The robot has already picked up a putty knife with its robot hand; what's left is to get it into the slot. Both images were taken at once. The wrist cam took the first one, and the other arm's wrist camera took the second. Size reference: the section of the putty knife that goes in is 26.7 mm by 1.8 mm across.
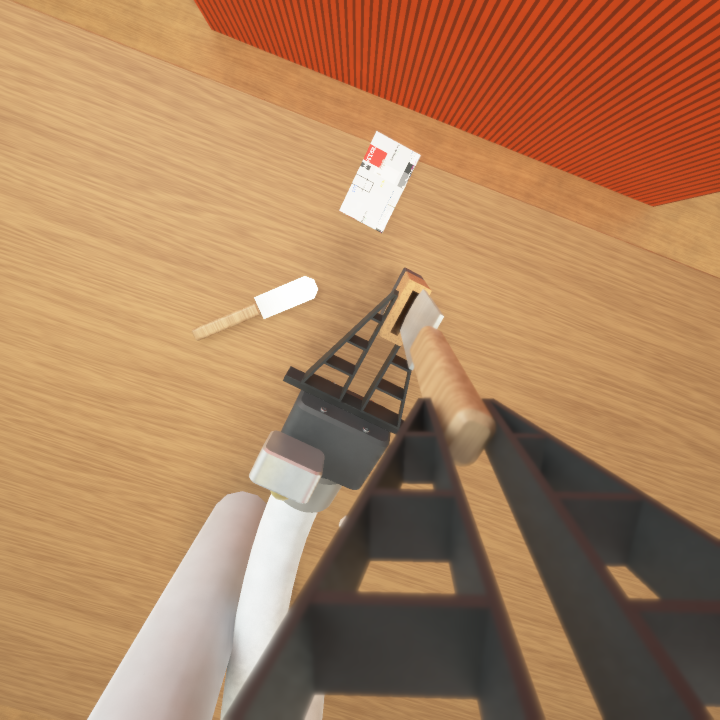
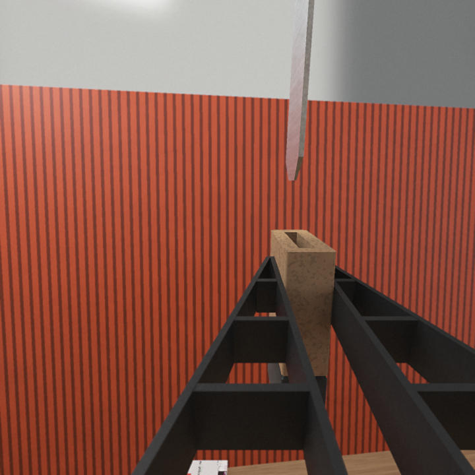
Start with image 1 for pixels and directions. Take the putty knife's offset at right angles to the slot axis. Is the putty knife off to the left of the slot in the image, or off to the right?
It's off to the right.

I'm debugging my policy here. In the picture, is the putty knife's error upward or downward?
Upward

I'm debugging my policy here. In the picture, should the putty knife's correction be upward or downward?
Downward

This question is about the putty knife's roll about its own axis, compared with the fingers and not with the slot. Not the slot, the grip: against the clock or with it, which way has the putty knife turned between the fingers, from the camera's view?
with

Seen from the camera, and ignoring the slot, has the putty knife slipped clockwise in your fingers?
Yes

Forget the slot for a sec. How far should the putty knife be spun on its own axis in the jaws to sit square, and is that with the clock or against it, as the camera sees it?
27 degrees against the clock
